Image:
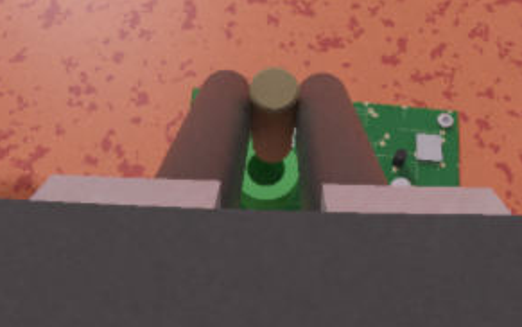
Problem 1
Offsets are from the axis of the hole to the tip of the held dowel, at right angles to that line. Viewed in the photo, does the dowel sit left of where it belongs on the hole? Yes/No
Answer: No
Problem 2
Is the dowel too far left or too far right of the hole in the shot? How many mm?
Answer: Right, 2 mm
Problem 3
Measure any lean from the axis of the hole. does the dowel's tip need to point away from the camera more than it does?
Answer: no
